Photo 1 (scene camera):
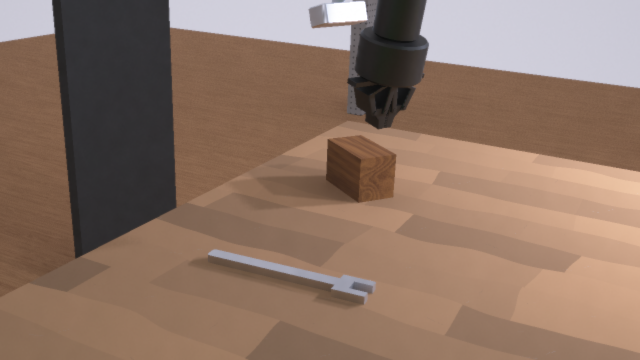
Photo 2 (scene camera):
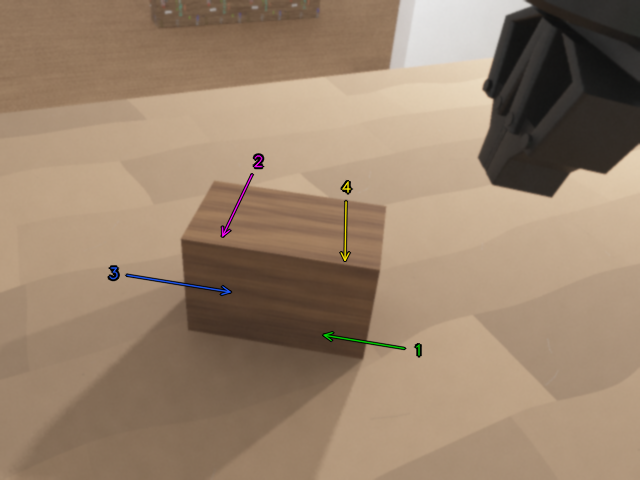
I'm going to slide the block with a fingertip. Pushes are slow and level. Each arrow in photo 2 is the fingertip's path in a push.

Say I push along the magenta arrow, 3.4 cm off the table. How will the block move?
It slides, and turns counterclockwise by about 40° (seen from above).
